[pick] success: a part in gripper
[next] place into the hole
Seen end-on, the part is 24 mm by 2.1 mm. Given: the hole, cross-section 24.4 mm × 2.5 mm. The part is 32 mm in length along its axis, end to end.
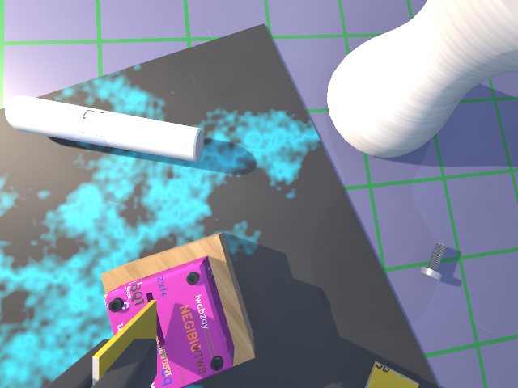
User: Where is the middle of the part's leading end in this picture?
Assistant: (154, 327)
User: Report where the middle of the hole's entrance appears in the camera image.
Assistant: (155, 319)
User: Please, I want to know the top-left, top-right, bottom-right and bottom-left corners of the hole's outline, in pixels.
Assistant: (145, 293), (151, 291), (166, 346), (160, 348)
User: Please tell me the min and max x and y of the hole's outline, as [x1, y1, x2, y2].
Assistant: [145, 291, 166, 348]
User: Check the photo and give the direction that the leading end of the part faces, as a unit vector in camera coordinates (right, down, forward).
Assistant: [0.00, 0.00, 1.00]
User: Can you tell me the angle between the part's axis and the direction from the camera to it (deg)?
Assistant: 40°
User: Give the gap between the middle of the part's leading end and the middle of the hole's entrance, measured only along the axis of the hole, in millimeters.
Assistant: 3.0 mm
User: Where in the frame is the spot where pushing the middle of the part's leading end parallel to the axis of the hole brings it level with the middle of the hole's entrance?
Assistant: (157, 323)
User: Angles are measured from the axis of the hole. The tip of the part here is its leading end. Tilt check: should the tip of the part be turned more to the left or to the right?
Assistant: left
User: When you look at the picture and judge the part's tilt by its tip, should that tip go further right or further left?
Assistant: The tip should go further left.
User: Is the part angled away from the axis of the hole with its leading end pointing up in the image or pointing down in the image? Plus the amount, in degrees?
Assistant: up, 7°
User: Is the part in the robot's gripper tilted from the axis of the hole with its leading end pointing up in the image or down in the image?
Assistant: up
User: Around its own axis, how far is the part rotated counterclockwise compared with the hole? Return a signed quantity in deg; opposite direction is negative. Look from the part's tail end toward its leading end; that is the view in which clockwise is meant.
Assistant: -18
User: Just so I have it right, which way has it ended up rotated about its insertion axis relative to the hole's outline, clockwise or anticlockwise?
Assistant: Clockwise
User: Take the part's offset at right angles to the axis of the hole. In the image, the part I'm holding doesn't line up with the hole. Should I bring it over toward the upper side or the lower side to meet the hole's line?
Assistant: upper
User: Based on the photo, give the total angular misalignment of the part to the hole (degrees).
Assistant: 9°
